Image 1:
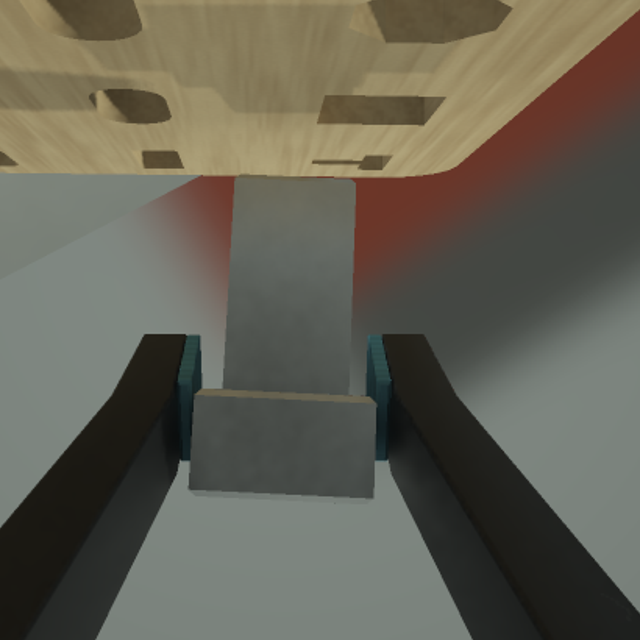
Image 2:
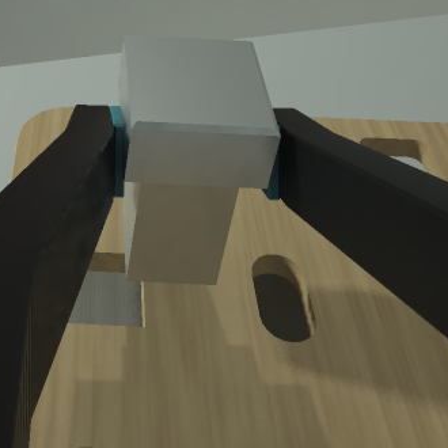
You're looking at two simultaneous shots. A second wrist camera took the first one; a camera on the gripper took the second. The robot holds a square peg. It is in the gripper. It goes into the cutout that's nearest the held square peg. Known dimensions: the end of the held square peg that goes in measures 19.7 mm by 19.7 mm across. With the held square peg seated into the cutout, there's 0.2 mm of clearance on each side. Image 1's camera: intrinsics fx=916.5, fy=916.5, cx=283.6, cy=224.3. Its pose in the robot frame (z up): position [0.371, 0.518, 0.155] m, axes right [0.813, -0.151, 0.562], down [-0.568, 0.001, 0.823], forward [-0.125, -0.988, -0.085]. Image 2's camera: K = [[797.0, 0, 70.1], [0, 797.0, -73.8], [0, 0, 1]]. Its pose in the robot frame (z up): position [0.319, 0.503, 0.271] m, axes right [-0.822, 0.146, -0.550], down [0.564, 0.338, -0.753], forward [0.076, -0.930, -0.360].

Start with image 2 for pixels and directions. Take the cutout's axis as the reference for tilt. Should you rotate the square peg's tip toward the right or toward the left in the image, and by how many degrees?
Toward the right, 3°
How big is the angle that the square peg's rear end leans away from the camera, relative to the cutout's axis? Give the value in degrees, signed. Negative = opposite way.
-3
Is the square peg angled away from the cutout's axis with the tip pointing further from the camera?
Yes
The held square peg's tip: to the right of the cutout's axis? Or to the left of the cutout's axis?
Right
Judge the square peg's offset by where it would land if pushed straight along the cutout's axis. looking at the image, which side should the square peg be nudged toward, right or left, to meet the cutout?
left
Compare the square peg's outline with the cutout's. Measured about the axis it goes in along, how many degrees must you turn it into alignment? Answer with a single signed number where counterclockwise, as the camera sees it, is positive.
-2 degrees
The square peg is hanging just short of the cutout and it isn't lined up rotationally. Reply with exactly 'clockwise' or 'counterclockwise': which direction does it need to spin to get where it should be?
clockwise
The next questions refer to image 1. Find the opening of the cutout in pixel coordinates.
(377, 111)
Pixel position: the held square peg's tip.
(294, 188)
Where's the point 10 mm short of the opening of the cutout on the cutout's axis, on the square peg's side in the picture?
(378, 167)
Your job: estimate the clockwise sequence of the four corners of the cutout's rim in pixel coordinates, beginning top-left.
(325, 95), (446, 96), (424, 125), (316, 123)
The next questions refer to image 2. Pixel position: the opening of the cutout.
(101, 286)
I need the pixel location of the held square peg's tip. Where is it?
(166, 247)
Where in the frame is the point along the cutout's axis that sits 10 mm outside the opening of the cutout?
(102, 257)
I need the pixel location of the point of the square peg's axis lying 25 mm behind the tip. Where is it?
(180, 170)
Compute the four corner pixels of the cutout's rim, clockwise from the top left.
(61, 250), (142, 254), (145, 327), (56, 322)
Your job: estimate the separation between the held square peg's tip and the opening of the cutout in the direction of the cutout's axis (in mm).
13.8 mm
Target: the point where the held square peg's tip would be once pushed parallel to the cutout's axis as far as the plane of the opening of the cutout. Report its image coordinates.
(162, 288)
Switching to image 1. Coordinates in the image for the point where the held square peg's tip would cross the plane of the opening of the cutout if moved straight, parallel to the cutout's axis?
(295, 110)
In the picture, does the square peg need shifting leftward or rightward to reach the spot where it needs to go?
It needs shifting rightward.
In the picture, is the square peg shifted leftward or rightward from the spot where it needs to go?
It's shifted leftward.
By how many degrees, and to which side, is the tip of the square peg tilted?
2° to the right
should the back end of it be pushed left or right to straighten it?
right
